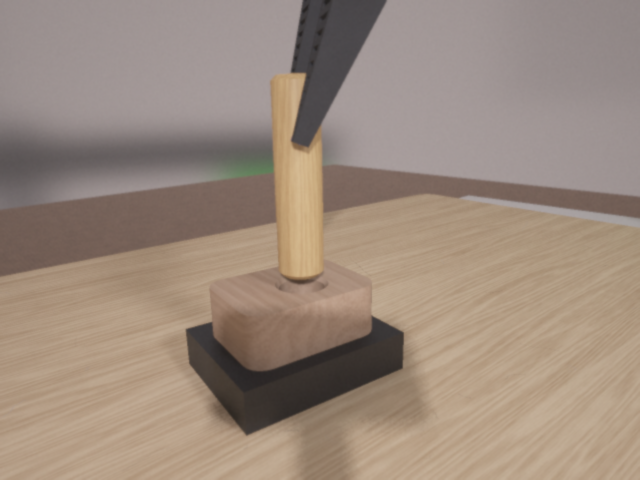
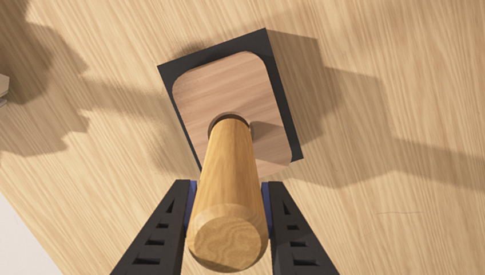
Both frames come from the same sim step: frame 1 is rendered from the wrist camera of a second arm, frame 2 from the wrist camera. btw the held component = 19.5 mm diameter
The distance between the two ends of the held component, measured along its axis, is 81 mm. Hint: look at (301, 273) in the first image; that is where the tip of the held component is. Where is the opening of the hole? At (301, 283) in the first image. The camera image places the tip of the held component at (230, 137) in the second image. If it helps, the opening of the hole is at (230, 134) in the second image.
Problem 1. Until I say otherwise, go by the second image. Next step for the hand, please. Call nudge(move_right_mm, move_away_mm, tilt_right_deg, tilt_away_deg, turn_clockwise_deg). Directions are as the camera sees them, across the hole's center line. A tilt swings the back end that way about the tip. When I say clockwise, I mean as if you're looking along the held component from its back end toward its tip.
nudge(0.0, 0.0, 0, 0, 0)
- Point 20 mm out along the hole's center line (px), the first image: (300, 239)
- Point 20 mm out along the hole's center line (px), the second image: (230, 147)
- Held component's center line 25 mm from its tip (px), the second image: (230, 156)
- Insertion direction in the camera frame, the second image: [-0.03, -0.30, 0.95]
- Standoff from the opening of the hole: 4.7 mm
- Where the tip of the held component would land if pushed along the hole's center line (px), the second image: (230, 134)
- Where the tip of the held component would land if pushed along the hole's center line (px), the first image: (301, 283)
